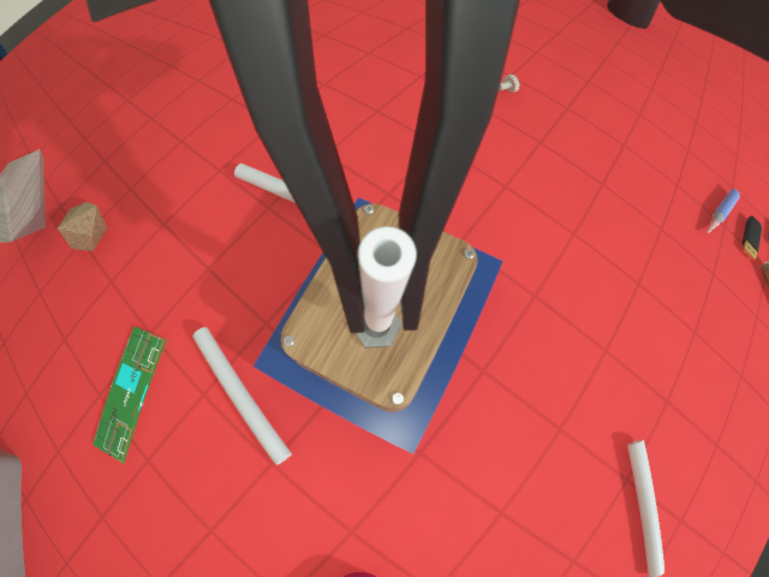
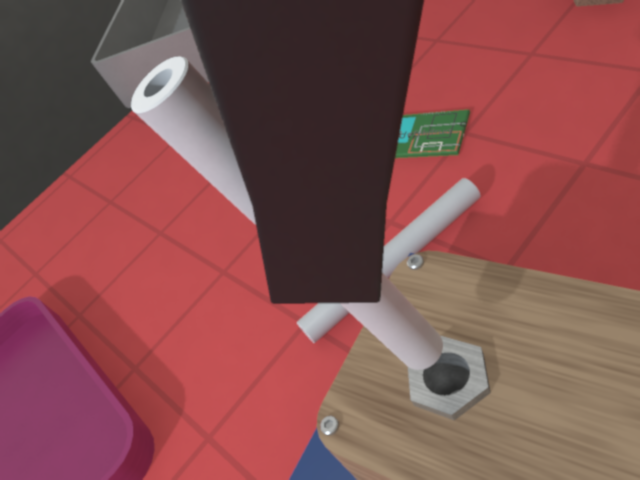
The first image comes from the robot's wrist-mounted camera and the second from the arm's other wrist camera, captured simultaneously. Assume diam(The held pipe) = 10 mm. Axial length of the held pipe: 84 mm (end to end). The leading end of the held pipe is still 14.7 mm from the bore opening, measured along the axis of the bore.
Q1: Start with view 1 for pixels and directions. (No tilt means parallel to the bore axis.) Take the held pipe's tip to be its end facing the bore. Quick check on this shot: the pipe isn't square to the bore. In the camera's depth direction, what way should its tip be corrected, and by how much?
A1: Toward the camera, 9.8°
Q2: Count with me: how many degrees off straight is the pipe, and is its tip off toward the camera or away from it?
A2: 9.8 degrees, away from the camera.
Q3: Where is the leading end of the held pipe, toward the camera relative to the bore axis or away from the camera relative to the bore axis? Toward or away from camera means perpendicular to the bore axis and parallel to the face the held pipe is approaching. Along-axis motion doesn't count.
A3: toward
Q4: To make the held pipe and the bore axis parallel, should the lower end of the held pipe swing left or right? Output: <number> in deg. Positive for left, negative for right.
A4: -1.6
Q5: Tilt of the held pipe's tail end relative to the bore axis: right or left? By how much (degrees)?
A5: 1.6° right
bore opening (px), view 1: (376,324)
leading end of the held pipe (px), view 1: (378,318)
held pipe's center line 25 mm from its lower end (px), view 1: (380,307)
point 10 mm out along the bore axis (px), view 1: (375,317)
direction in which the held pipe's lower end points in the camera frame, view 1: [-0.02, 0.20, 0.98]
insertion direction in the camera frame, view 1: [0.03, 0.36, 0.93]
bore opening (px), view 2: (446,373)
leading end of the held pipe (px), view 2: (421,348)
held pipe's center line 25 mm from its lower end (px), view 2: (367,294)
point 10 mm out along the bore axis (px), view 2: (435,352)
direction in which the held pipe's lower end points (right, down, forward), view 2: [0.53, 0.54, 0.66]
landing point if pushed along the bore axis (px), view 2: (438,379)
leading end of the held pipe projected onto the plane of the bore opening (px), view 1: (379,329)
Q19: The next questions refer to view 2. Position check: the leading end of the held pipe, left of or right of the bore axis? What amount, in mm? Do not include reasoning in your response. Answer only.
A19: 2 mm left
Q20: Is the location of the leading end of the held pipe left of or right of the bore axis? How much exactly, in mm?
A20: 2 mm left
